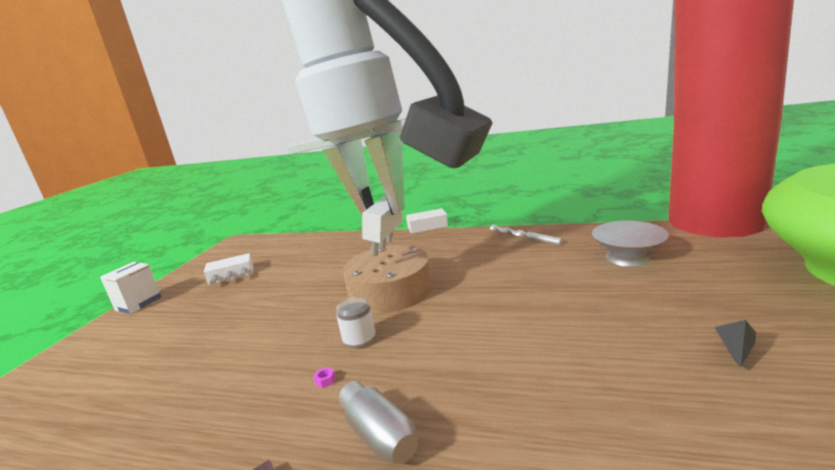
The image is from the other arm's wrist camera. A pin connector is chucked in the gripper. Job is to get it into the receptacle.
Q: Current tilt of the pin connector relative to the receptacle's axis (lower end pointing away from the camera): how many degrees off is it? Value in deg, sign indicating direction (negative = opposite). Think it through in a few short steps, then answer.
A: If it were straight, the pin connector would be seen about 68° from end-on
It's seen about 62° from end-on
Its tail end leans 68 - 62 = 6° nearer to the camera, so its lower end points further from the camera
Answer: 6
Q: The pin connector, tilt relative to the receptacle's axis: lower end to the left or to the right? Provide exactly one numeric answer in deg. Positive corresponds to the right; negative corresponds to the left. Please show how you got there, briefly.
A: Lower end at (382, 247)
30 mm back along its center line: (383, 208)
If it were straight, that would be at (375, 207)
The difference has a component of 8.2 px to the right
At about 1.46 px/mm, that's 8.2 / 1.46 = 5.6 mm
Its tail end leans asin(5.6 / 30) = 11° that way, so its lower end points to the left
Answer: -11
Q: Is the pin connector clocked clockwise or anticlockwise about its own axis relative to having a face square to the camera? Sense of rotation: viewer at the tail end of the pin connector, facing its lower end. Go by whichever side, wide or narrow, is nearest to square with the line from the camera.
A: clockwise
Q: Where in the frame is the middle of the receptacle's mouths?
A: (384, 262)
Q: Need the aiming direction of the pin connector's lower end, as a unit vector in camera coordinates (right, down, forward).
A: [-0.07, 0.90, 0.44]
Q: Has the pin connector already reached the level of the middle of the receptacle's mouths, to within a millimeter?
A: no
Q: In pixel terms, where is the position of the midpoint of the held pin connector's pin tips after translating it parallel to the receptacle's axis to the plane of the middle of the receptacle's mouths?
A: (385, 262)
